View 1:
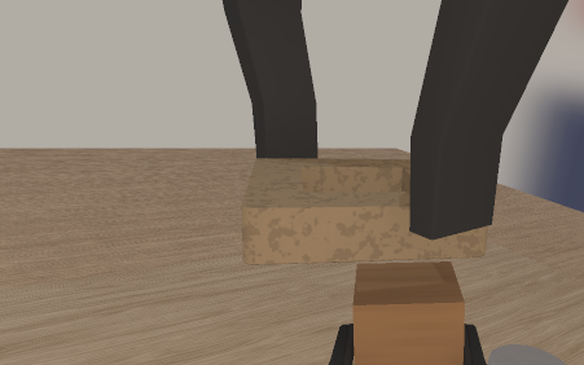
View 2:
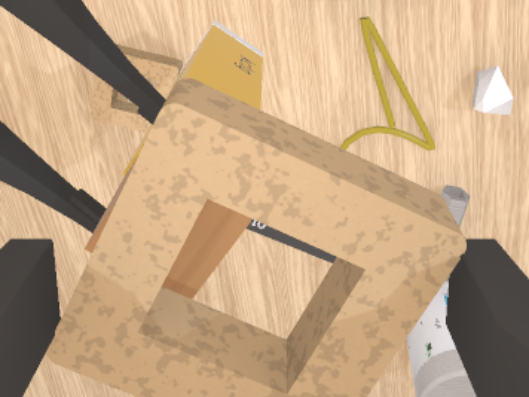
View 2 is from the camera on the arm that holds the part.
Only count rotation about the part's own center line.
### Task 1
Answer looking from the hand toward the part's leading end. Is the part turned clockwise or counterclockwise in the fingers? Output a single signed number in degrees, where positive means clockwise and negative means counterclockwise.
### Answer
+26

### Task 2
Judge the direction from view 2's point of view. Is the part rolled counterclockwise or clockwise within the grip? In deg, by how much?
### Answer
Clockwise, 26°

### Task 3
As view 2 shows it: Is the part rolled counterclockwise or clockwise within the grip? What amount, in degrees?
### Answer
Clockwise, 26°

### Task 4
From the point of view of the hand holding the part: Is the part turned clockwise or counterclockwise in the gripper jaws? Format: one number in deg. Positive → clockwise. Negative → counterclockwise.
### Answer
+26
